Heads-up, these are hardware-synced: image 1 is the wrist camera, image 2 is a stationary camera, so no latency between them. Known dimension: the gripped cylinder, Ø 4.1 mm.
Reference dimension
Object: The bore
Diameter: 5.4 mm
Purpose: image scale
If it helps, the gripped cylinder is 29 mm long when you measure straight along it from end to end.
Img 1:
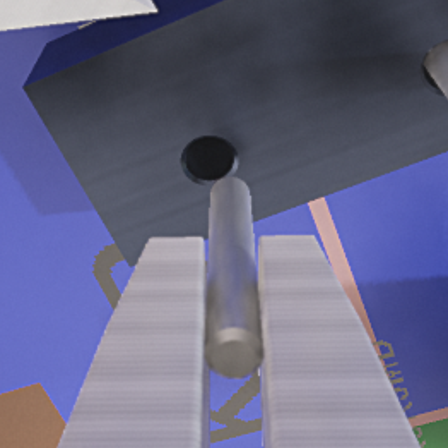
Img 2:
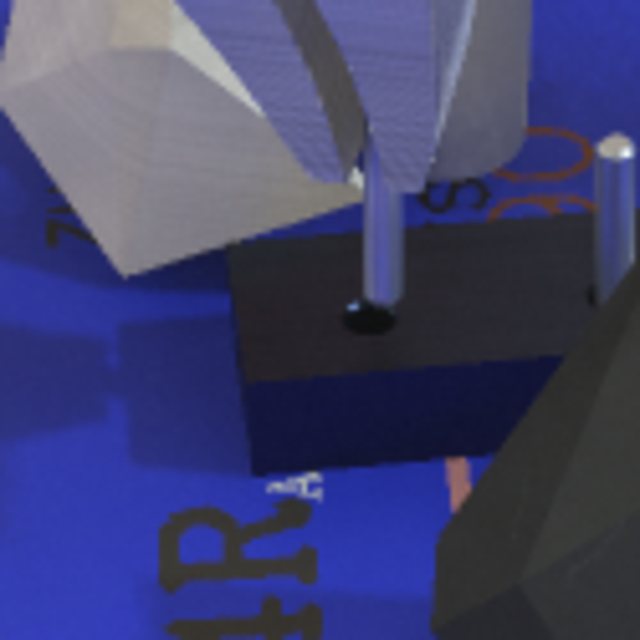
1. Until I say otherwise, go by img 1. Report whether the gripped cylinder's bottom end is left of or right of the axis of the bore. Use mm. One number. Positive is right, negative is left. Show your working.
Tip at [230, 193], bore at [209, 161]
Gap along the axis ≈ 4.3 mm
Pushed straight in, it lands at [228, 172]
Its miss has a component of 18.9 px right
Scale that way ≈ 9.17 px/mm
Offset = 18.9 / 9.17 = 2.1 mm
=> 2.1
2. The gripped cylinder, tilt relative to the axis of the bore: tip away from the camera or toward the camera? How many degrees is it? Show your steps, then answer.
If it were straight, the gripped cylinder would be seen about 32° from end-on
It's seen about 23° from end-on
Its tail end leans 32 - 23 = 9° toward the camera, so its tip points away from the camera
=> Away, 9°
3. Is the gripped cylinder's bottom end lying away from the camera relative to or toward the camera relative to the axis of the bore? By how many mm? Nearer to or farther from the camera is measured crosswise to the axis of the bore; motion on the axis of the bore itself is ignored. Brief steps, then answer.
Img 1: tip at [230, 193], bore at [209, 161]
Img 2: tip at [383, 298], bore at [369, 318]
Let g be the gap along the axis, d the offset away from img 1's camera, and s the offset to the right in img 1
s ≈ 2.1 mm
In img 1 it looks 3.4 mm out along the axis: 0.49 g + 0.87 d - 0.02 s = 3.4
In img 2 it looks 2.1 mm out along the axis: 0.79 g - 0.59 d - 0.17 s = 2.1
Solving: g = 4.3 mm, d = 1.6 mm
=> Away, 1.6 mm
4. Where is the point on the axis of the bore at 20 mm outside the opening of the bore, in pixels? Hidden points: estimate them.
[211, 276]
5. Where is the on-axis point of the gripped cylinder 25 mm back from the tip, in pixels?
[233, 328]
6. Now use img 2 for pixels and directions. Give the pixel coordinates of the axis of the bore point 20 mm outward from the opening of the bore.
[364, 169]
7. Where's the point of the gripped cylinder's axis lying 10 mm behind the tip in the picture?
[383, 216]
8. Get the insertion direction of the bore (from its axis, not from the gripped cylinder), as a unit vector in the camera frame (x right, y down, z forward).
[-0.01, 0.73, 0.68]
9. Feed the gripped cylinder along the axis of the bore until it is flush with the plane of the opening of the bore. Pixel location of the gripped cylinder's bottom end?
[384, 329]
